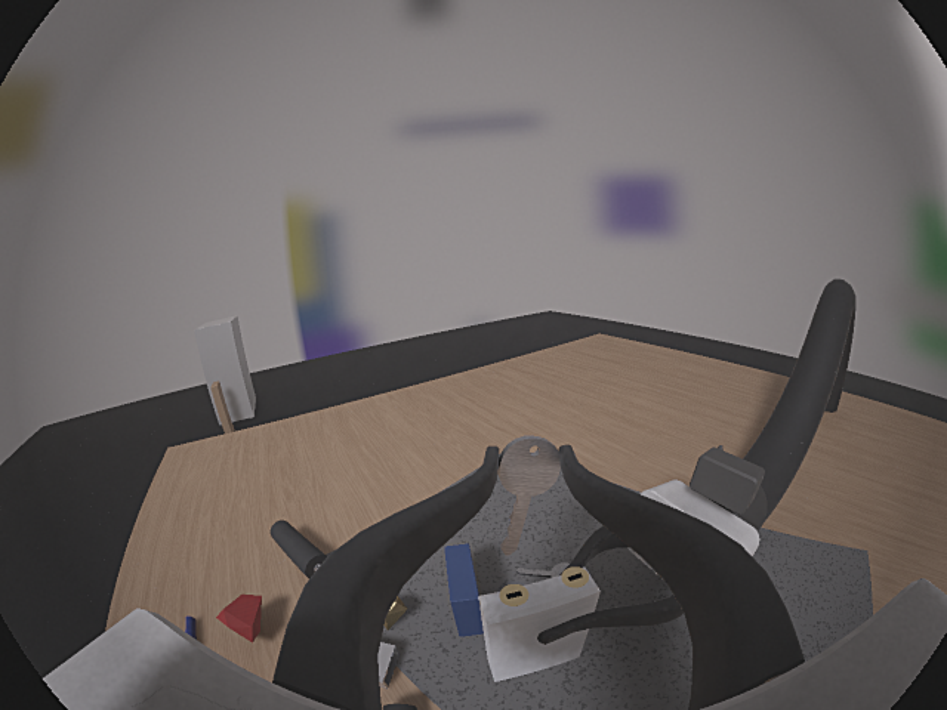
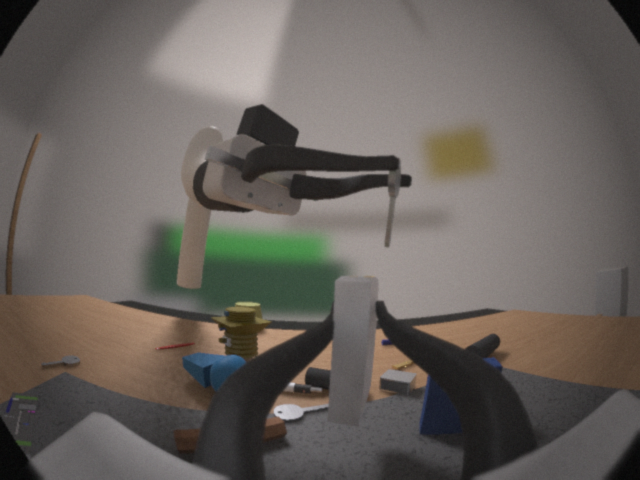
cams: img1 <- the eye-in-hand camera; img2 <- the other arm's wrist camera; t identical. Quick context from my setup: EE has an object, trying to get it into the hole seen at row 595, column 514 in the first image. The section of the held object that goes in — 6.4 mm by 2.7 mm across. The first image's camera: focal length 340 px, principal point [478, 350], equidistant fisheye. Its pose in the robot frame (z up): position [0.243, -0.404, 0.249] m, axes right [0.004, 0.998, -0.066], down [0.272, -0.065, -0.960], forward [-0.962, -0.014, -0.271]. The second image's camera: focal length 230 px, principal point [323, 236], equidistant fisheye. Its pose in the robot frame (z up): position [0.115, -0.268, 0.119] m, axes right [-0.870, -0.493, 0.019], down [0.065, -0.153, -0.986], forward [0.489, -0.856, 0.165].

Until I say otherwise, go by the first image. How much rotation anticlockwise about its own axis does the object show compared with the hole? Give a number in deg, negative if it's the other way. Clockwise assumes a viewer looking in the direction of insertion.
-7
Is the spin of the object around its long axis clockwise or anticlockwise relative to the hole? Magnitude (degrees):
Clockwise, 7°
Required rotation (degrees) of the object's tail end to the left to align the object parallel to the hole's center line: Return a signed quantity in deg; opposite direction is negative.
14
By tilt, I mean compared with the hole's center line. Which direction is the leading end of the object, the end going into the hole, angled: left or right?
left
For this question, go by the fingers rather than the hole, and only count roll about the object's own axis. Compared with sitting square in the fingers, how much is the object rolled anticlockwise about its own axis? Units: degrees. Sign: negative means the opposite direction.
12
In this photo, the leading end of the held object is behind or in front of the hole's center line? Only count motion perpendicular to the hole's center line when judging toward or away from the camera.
Behind
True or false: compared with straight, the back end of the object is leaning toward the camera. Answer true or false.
false
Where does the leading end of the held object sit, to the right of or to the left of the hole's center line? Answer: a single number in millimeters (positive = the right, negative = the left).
-2.6
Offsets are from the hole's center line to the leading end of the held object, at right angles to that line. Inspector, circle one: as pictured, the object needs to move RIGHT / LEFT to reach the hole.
Right
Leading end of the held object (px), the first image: [506, 553]
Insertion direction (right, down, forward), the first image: [0.07, 0.97, 0.25]
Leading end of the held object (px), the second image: [386, 247]
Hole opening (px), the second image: [368, 276]
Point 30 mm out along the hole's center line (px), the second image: [369, 226]
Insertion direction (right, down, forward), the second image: [-0.04, 0.99, -0.16]
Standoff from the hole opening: 17.3 mm
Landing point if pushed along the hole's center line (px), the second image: [386, 276]
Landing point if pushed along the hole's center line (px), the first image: [507, 577]
